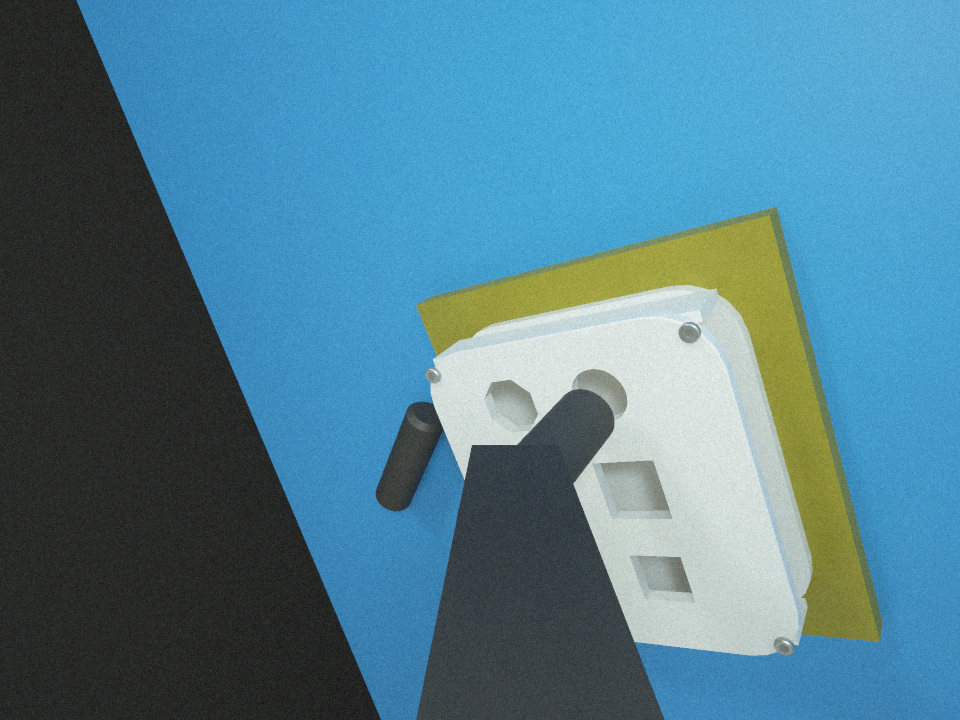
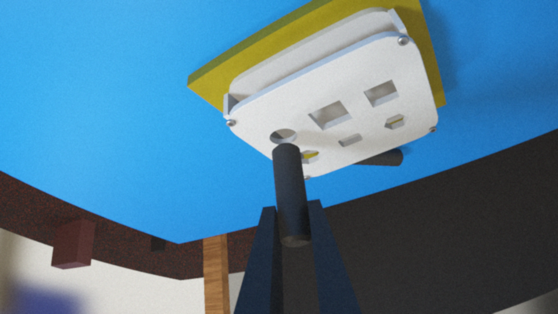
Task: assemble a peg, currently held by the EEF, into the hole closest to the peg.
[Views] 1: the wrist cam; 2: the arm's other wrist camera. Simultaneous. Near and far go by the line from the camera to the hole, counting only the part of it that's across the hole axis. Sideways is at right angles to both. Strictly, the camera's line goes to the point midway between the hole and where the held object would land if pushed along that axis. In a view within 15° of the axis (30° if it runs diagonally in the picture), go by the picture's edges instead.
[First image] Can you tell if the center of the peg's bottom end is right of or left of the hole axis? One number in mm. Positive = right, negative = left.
0.9

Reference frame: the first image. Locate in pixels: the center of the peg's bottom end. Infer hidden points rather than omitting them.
[589, 412]

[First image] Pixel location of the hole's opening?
[598, 396]

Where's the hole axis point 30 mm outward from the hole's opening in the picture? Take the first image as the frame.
[547, 455]

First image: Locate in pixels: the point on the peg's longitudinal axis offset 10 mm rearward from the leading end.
[572, 431]

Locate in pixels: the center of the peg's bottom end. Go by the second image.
[285, 148]

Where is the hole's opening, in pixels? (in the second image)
[283, 136]

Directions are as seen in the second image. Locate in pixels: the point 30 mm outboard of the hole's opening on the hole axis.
[289, 186]

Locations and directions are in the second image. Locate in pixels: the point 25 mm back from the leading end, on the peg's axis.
[290, 191]

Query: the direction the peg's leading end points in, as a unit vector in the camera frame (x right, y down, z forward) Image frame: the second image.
[-0.09, -0.85, 0.52]

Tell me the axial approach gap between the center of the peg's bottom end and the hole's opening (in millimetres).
8.0

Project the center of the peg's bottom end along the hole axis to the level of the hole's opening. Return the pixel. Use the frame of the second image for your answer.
[284, 136]

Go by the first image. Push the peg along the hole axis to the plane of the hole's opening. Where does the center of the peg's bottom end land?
[601, 398]
